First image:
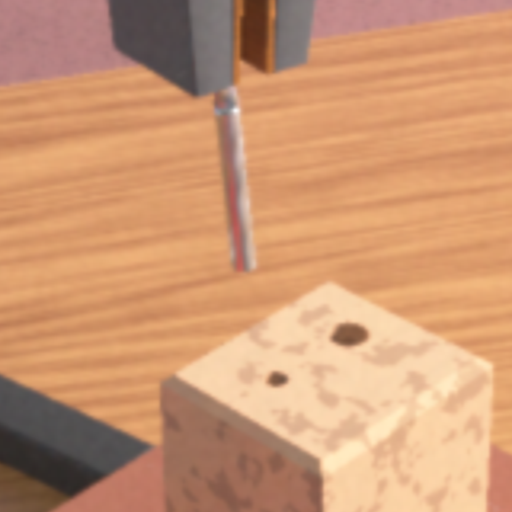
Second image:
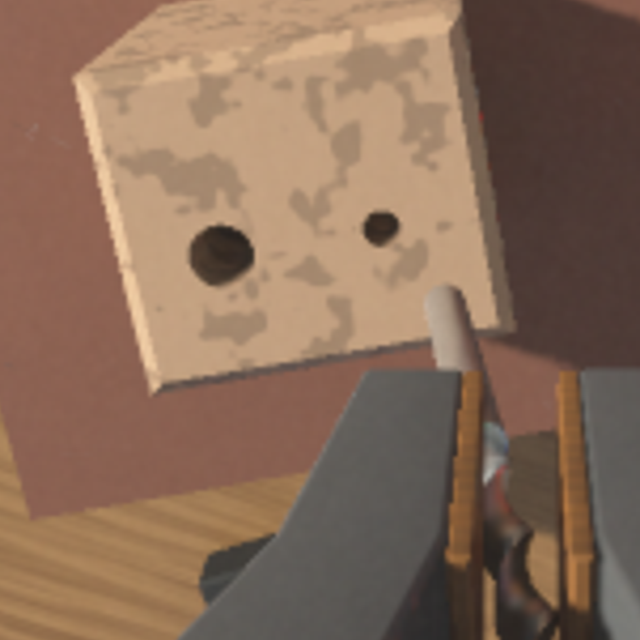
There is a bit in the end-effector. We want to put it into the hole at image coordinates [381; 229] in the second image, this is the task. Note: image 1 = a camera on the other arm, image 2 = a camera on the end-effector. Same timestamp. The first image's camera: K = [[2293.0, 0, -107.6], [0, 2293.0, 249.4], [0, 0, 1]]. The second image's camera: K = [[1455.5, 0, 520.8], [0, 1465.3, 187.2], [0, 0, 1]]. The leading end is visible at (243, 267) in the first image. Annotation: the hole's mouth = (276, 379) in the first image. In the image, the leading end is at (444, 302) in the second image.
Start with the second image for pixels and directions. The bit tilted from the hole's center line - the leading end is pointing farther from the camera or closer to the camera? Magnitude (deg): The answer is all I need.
0°
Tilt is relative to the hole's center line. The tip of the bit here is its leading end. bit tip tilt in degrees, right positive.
-5
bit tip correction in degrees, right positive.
5
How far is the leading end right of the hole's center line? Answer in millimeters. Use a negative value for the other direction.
5
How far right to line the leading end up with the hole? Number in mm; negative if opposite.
-5
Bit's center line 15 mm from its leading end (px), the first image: (233, 170)
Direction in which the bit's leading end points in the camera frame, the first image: [0.17, 0.81, 0.56]
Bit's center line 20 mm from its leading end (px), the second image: (474, 416)
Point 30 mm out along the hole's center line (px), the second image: (367, 357)
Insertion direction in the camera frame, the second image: [-0.06, -0.26, 0.96]
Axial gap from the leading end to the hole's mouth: 20 mm
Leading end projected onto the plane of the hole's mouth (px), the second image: (442, 223)
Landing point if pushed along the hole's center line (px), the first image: (246, 395)
